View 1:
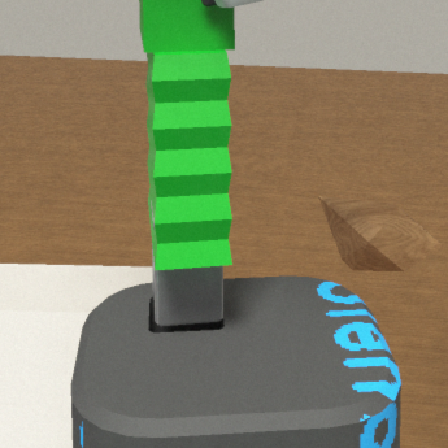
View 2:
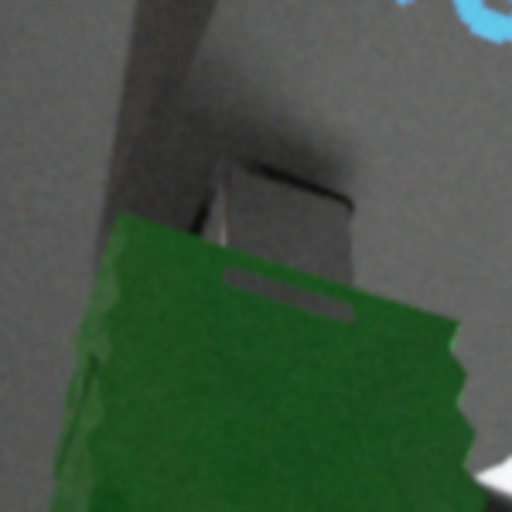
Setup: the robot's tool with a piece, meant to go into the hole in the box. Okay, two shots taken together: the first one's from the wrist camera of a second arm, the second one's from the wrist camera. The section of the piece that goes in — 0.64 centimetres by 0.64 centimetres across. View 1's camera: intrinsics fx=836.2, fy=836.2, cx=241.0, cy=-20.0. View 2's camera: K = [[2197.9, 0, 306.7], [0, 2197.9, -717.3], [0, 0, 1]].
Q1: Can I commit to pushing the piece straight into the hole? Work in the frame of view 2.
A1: No. Twist the piece 4° clockwise, as seen from its back end. Then guide it straight in.
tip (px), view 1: x=187, y=307
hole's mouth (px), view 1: x=185, y=312
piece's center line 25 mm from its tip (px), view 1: x=184, y=55
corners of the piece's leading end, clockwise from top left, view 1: x=152, y=294, x=216, y=289, x=224, y=322, x=155, y=327
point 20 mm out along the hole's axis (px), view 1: x=183, y=112
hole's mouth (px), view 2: x=263, y=239
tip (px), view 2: x=268, y=243
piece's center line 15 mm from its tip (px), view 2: x=265, y=428
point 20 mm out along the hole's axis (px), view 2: x=259, y=497
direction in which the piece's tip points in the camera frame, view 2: [-0.01, -0.08, 1.00]
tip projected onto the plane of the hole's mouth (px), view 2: x=268, y=237
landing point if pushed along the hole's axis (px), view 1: x=187, y=312
